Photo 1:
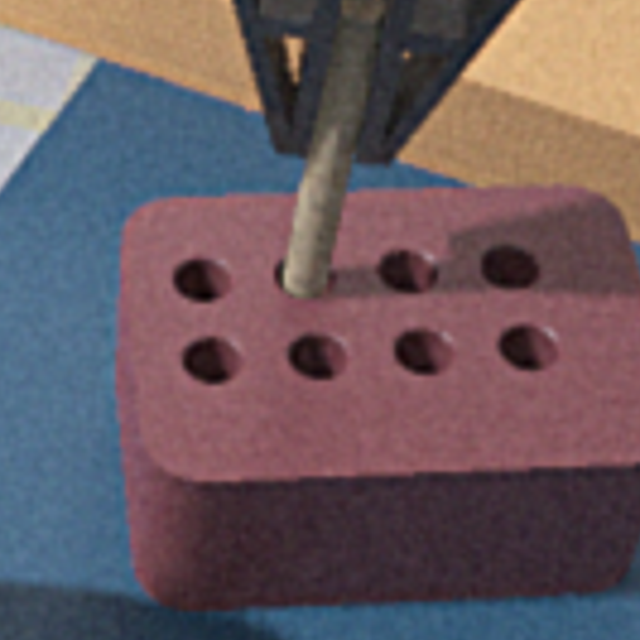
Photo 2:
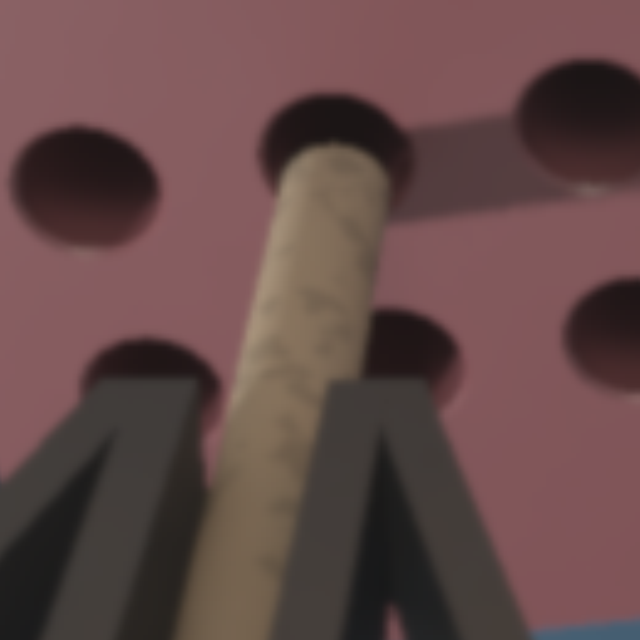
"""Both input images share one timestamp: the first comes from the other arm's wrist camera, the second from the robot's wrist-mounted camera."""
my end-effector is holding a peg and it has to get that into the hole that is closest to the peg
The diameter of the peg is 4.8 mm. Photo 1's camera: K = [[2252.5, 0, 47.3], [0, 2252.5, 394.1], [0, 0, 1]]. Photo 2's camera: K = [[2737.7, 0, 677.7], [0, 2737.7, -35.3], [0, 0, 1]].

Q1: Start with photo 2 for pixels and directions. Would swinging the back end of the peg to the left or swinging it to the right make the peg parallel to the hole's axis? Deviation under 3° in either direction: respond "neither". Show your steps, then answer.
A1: Tip at [336, 189]
20 mm back along its center line: [279, 471]
If it were straight, that would be at [259, 470]
The difference has a component of 19.7 px to the right
At about 26.26 px/mm, that's 19.7 / 26.26 = 0.8 mm
Its back end leans asin(0.8 / 20) = 2° that way, so its tip points to the left
Final answer: neither

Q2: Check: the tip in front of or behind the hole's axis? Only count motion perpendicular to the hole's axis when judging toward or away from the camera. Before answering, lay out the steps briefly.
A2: Photo 2: tip at [336, 189], hole at [337, 159]
Photo 1: tip at [304, 283], hole at [305, 275]
Let g be the gap along the axis, d the offset away from photo 2's camera, and s the offset to the right in photo 2
s ≈ 0.3 mm
In photo 2 it looks 1.3 mm out along the axis: 0.55 g + 0.84 d = 1.3
In photo 1 it looks -0.9 mm out along the axis: 0.66 g - 0.73 d - 0.17 s = -0.9
Solving: g = 0.2 mm, d = 1.4 mm
Final answer: Behind
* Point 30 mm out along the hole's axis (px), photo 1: [333, 80]
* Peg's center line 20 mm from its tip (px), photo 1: [330, 158]
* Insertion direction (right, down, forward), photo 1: [-0.01, 0.62, 0.79]
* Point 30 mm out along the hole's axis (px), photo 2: [209, 614]
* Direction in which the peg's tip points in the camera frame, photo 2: [0.00, -0.47, 0.88]
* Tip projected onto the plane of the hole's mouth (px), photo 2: [337, 186]
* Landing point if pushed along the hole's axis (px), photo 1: [304, 284]

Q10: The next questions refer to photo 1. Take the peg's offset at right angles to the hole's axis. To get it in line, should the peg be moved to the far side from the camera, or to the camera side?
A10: To the far side from the camera, 1.4 mm.

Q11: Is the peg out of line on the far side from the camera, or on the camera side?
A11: On the camera side, 1.4 mm.
